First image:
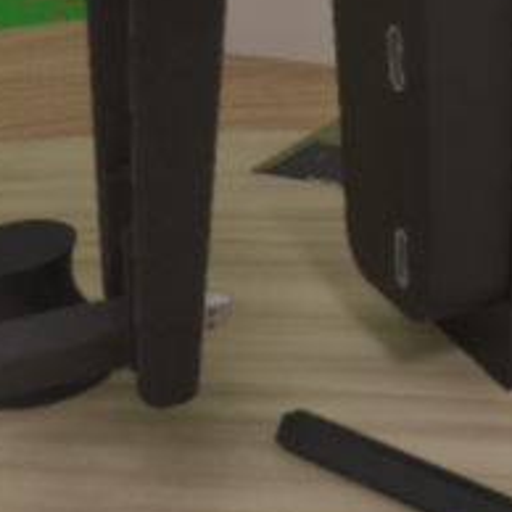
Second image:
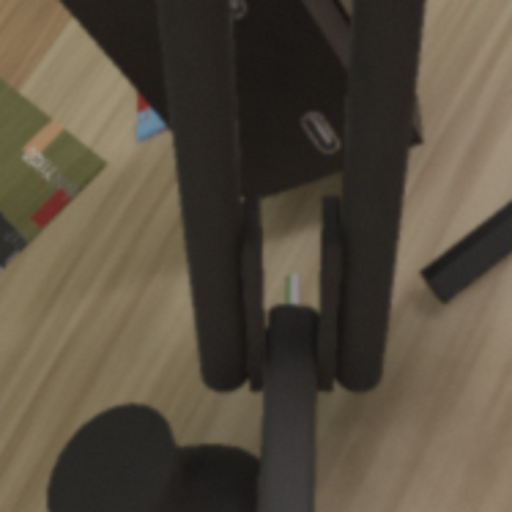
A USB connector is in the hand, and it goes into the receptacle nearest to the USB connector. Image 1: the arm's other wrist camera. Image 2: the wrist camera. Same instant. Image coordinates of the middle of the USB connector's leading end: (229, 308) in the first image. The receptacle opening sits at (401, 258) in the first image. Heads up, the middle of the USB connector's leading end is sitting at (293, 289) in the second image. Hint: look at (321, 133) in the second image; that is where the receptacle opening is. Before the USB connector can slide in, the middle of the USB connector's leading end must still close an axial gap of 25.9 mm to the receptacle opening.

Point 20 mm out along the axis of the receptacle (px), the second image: (323, 220)
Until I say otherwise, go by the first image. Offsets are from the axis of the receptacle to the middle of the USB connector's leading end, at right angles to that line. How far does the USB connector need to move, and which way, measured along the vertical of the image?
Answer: 1.8 mm toward the top
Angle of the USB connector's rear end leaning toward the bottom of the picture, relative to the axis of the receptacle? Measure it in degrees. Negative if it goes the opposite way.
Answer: -1
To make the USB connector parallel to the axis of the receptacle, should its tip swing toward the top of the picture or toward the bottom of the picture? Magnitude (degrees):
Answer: 1° up
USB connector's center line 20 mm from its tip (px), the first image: (105, 336)
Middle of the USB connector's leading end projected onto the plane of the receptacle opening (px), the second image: (293, 174)
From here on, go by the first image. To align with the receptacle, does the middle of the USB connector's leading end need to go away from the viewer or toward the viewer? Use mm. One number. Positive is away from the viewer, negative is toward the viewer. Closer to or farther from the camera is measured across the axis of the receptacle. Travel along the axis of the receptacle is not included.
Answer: -10.5
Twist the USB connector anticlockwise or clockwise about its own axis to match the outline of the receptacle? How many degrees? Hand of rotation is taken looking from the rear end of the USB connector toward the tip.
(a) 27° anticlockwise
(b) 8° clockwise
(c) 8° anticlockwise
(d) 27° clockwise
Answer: a
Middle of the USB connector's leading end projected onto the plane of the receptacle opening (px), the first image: (379, 275)
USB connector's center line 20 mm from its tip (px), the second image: (290, 396)
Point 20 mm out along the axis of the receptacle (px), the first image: (281, 284)
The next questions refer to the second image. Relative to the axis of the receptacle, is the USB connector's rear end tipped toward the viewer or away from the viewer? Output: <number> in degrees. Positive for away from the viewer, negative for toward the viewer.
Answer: 1
